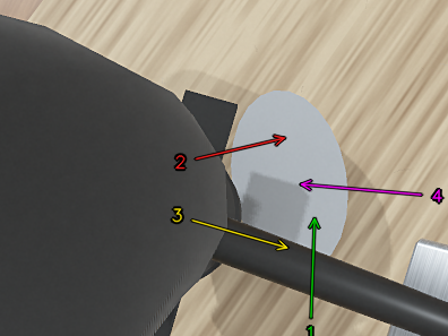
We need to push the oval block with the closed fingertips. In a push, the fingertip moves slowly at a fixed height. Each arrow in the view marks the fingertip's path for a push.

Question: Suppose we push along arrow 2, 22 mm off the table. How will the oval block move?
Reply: It slides, and turns clockwise by about 35° (seen from above).
